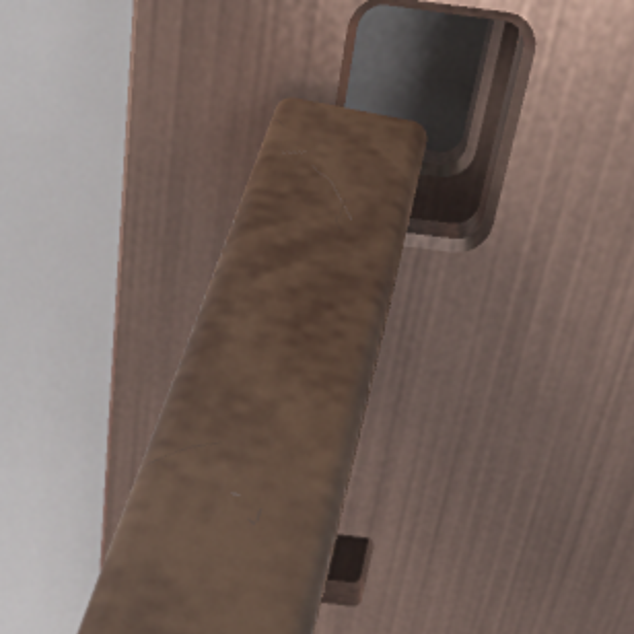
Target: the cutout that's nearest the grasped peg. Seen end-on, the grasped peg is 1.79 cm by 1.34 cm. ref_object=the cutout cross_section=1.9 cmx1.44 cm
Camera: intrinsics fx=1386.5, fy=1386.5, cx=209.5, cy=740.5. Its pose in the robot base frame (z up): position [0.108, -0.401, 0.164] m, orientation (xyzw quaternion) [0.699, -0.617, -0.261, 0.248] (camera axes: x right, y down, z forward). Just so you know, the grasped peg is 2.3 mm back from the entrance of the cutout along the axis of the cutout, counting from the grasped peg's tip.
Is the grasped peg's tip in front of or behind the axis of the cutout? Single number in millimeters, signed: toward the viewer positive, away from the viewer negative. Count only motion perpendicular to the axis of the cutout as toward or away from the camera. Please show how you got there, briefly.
Tip at [337, 202], cutout at [423, 131]
Gap along the axis ≈ 2.3 mm
Pushed straight in, it lands at [337, 192]
Its miss has a component of 47.4 px away from the viewer
Scale that way ≈ 11.23 px/mm
Offset = 47.4 / 11.23 = 4.2 mm
Final answer: -4.2
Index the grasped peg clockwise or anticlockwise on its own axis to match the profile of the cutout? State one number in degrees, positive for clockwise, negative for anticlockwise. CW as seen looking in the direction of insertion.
-1
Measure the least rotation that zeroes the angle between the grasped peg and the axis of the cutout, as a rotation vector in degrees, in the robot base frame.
[8, 10, 0]
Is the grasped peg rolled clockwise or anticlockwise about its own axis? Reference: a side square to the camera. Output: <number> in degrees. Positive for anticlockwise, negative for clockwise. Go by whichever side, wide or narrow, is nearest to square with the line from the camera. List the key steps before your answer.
Across its tip, its midline runs from [271, 189] to [404, 215]
Square to the camera, that would run from [272, 182] to [402, 222]
So it's rolled about 6° anticlockwise
Final answer: +6
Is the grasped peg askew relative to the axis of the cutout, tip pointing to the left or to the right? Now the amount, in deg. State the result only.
right, 10°
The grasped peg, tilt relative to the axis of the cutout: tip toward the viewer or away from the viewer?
toward
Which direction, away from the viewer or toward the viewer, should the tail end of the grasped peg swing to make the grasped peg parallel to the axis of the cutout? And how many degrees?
toward, 7°
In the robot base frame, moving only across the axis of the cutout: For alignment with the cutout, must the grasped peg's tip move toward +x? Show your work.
Move to the right ≈ 8.1 mm, along [0.27, -0.96, 0.00]
Move away from the viewer ≈ -4.2 mm, along [-0.96, -0.27, 0.00]
x: 8.1 × 0.27 + -4.2 × -0.96 = 6.2 mm
Final answer: yes
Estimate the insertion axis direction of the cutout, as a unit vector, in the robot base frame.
[0.00, 0.00, -1.00]
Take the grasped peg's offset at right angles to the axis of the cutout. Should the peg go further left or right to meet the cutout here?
right
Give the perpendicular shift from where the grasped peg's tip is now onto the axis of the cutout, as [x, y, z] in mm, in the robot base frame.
[6.2, -6.7, 0.0]
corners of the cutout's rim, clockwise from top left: [361, 5], [530, 26], [478, 245], [326, 226]
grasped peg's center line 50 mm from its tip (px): [223, 585]
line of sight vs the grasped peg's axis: 31°
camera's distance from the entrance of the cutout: 13.6 cm
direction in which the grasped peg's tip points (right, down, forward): [0.21, -0.76, 0.61]
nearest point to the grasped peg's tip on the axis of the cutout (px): [424, 141]
